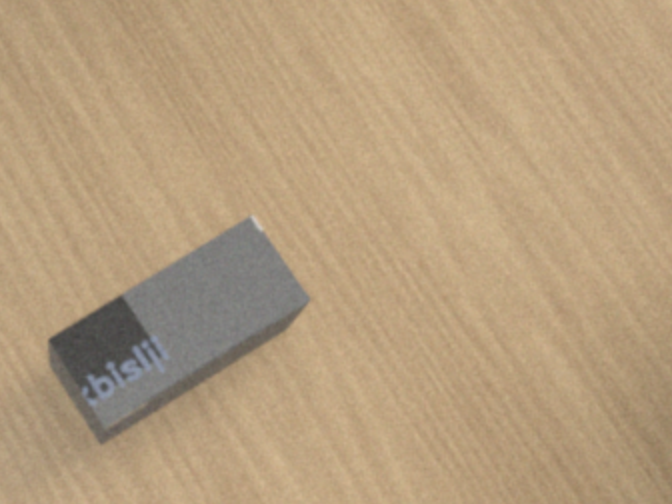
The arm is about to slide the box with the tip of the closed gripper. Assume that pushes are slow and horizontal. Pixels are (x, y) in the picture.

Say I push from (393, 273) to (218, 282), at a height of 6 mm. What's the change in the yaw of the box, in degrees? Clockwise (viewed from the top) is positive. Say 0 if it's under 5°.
-21
